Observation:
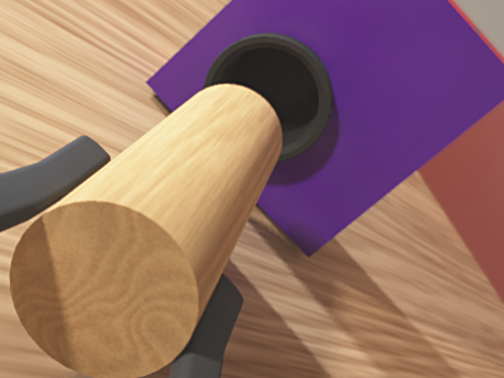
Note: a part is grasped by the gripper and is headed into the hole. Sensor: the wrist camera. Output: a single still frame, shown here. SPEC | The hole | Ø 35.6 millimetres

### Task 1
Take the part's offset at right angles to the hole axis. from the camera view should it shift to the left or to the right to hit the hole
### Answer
to the right

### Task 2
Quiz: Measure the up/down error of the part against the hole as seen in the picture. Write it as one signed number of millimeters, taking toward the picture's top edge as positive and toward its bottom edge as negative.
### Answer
-5.0 mm

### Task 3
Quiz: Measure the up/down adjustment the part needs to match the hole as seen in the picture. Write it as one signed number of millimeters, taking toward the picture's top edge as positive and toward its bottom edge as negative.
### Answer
+5.0 mm
